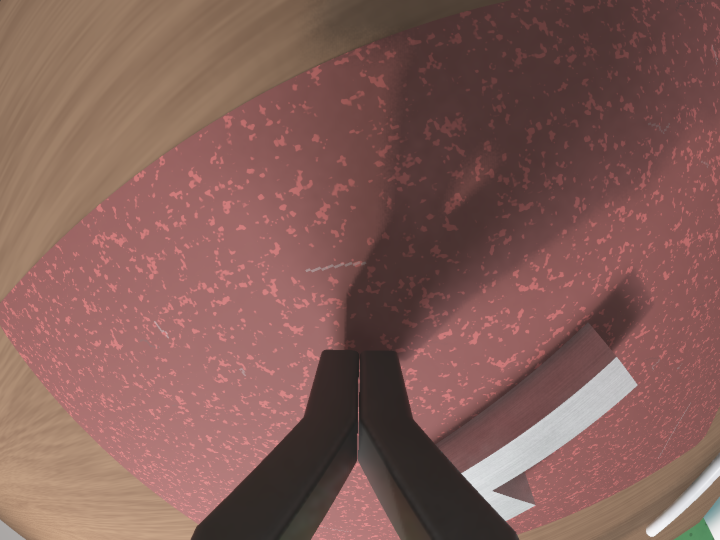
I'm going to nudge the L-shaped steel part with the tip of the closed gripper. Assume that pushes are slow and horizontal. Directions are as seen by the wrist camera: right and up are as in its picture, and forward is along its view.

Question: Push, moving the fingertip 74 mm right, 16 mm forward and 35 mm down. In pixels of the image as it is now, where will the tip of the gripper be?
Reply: (561, 441)

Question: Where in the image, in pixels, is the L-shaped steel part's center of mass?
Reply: (506, 455)

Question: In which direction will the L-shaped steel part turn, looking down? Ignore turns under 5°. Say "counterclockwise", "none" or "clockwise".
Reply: clockwise

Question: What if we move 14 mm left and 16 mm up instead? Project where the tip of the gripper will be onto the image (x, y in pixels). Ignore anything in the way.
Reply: (303, 316)
